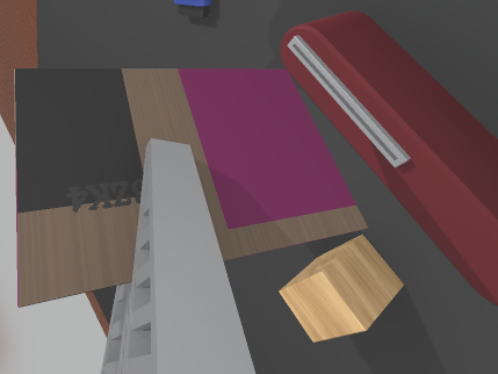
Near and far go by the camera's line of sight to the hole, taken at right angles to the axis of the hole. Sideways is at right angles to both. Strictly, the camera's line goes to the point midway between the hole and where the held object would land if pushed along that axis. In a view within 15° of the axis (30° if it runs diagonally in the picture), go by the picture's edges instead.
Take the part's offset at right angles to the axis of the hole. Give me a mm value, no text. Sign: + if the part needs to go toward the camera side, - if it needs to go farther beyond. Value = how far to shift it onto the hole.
-7.1

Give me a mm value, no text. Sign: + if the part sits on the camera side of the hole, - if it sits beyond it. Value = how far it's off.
7.1

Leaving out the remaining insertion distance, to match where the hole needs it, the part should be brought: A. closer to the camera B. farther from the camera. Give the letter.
B

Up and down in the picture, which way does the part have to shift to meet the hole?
Up

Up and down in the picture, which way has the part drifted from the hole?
Down

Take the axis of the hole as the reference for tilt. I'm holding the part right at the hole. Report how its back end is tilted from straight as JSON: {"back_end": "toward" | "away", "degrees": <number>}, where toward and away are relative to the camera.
{"back_end": "away", "degrees": 4}

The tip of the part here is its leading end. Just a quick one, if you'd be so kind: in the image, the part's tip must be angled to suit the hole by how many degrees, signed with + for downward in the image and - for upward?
-18°

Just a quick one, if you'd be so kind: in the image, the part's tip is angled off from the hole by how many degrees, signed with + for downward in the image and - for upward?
+18°

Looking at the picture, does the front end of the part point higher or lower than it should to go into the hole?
lower
